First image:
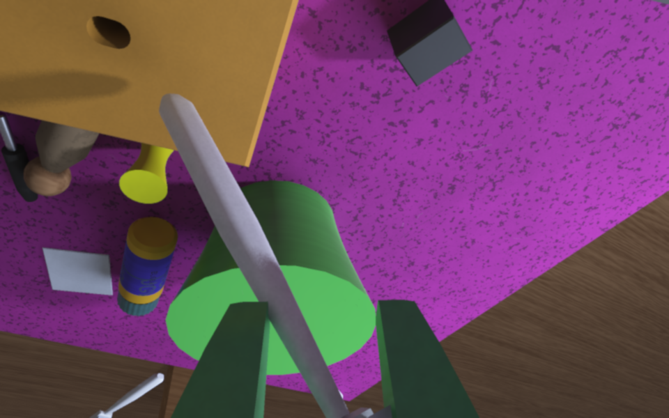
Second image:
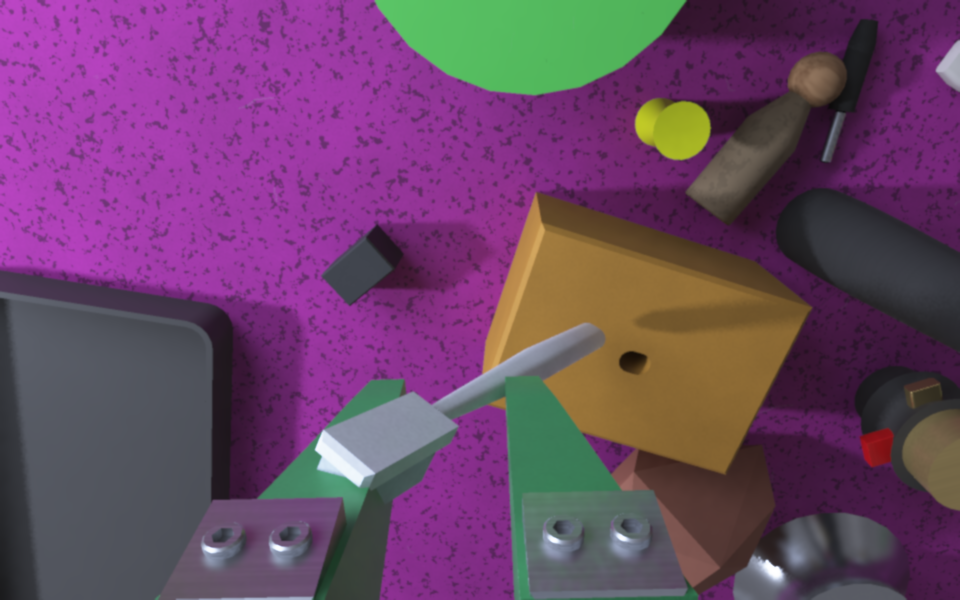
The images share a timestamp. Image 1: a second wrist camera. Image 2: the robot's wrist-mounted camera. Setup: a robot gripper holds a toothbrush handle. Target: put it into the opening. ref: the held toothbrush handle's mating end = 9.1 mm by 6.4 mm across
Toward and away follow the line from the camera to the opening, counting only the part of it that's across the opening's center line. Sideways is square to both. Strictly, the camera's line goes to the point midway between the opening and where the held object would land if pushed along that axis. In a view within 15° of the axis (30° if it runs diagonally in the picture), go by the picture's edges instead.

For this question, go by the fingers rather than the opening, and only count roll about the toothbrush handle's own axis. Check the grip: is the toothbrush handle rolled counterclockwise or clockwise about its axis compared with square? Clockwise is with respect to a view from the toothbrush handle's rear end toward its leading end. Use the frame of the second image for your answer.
clockwise
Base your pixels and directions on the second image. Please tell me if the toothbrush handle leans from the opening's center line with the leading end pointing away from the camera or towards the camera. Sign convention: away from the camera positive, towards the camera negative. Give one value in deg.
20
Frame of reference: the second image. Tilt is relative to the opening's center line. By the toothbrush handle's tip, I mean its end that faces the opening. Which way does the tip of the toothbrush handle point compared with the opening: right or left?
Right
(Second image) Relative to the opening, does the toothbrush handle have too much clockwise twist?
Yes.
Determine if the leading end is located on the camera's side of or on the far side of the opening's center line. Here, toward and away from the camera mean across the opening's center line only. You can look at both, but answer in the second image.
camera's side
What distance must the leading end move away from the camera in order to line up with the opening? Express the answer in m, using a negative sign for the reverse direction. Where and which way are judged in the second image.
0.0179
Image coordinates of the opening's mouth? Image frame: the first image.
(108, 32)
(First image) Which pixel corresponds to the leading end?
(171, 99)
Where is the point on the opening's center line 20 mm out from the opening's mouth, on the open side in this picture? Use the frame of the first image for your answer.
(84, 72)
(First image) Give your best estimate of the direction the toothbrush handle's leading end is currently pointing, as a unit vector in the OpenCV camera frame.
[-0.50, -0.74, 0.45]
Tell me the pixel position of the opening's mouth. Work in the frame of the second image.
(634, 362)
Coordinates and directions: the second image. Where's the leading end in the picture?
(595, 333)
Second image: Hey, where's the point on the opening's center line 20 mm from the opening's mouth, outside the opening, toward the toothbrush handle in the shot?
(646, 391)
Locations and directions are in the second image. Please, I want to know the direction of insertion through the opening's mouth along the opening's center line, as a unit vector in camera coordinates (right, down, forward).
[0.04, -0.35, 0.94]
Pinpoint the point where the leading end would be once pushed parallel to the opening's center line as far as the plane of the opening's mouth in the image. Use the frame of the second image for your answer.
(592, 322)
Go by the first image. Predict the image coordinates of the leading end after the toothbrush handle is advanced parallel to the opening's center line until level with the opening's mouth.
(177, 82)
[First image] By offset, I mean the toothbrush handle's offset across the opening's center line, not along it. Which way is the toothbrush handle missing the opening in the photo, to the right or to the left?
It's missing it to the right.
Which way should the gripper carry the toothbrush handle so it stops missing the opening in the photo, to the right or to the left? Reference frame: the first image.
It should carry it to the left.
